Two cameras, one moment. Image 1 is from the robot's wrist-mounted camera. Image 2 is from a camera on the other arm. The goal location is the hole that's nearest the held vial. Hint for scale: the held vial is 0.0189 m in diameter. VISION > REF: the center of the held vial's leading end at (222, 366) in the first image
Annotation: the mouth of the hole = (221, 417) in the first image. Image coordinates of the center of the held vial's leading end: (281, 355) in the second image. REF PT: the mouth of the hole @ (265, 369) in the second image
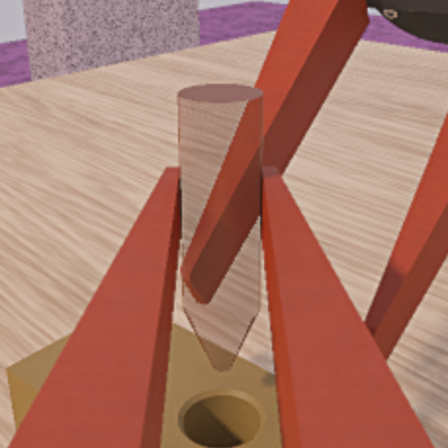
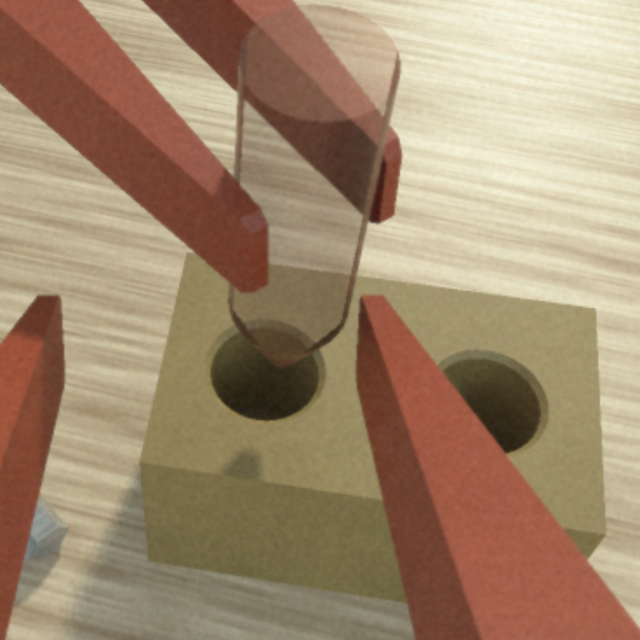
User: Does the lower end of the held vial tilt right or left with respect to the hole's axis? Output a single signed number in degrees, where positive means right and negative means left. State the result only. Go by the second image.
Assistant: 0

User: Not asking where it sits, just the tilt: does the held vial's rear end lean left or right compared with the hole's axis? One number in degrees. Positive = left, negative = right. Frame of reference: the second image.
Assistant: 0

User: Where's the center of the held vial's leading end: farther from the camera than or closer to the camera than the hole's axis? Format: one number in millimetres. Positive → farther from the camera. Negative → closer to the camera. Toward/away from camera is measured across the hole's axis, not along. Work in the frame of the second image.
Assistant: -3.9

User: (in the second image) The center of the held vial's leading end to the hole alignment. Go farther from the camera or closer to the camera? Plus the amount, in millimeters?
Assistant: farther, 3.9 mm

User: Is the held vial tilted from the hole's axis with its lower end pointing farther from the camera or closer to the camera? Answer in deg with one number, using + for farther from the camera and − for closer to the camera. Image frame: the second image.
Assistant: 2

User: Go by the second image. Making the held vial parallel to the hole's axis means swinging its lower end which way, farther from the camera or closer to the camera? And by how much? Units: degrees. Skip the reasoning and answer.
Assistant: closer, 2 degrees

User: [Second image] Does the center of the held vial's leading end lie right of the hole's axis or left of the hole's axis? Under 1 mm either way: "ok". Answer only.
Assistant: right

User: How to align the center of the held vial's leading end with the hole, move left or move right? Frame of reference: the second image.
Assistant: left
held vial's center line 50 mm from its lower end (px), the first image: (220, 176)
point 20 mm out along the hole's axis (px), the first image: (219, 348)
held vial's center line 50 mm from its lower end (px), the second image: (306, 167)
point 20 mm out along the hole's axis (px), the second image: (271, 306)
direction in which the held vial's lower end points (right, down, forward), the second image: [-0.01, 0.55, 0.83]
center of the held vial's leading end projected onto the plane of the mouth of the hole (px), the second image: (277, 390)
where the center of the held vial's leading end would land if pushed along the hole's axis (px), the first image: (223, 404)
